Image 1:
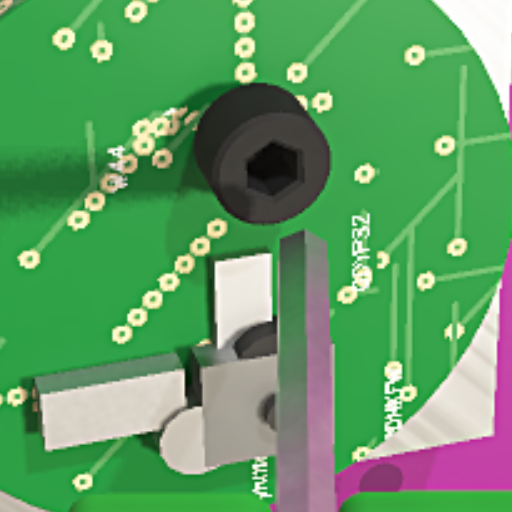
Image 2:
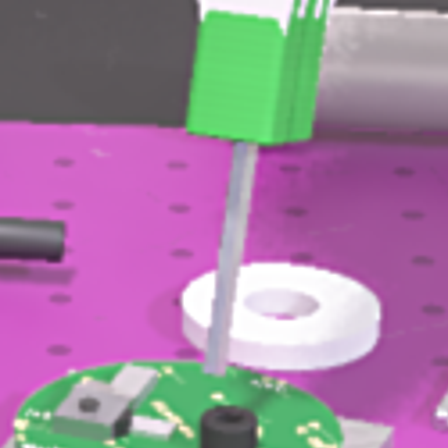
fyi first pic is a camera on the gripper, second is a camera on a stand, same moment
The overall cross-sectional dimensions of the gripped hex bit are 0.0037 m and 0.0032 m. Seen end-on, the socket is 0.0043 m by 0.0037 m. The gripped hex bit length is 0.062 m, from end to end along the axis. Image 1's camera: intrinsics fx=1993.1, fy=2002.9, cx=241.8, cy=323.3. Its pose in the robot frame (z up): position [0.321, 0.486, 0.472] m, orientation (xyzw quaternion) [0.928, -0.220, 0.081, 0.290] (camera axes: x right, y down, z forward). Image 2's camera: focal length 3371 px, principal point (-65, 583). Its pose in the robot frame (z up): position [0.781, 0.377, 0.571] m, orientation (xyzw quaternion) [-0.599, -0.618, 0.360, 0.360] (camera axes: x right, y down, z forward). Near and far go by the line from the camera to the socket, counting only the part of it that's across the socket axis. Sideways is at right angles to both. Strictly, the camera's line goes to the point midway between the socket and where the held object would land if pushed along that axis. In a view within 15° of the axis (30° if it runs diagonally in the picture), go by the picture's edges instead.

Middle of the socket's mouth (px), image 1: (273, 172)
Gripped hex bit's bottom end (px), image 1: (302, 250)
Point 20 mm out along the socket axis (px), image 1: (368, 315)
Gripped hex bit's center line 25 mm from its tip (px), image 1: (304, 471)
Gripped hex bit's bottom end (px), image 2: (213, 374)
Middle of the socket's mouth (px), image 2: (229, 416)
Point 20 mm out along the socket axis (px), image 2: (237, 293)
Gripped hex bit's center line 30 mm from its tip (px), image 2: (241, 172)
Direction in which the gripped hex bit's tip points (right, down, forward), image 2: [-0.12, 0.97, 0.22]
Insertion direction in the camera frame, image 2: [-0.01, 0.88, 0.48]
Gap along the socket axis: 6.4 mm
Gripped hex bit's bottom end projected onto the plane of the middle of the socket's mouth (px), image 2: (211, 413)
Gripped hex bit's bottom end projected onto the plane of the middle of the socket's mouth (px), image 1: (274, 207)
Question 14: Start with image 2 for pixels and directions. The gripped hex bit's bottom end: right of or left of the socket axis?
Left
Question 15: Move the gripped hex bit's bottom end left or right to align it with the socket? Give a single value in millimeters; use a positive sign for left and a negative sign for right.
-2.7
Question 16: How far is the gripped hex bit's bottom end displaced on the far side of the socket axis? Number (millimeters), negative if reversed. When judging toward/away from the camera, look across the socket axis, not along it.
0.8
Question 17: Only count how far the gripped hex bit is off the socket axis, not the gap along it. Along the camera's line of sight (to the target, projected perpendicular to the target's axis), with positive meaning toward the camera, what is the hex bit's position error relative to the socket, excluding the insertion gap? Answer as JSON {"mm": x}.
{"mm": -0.8}
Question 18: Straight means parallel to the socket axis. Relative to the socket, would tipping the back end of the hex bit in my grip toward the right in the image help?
No
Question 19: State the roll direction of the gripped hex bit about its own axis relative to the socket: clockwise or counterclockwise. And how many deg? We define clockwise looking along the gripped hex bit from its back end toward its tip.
Clockwise, 6°
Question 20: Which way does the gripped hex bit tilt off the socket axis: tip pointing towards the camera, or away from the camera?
Towards
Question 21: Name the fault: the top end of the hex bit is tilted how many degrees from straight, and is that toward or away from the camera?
17 degrees away from the camera
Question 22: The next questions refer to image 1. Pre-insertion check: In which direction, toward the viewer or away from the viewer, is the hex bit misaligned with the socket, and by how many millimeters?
Away from the viewer, 2.5 mm
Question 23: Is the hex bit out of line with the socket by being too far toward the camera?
No
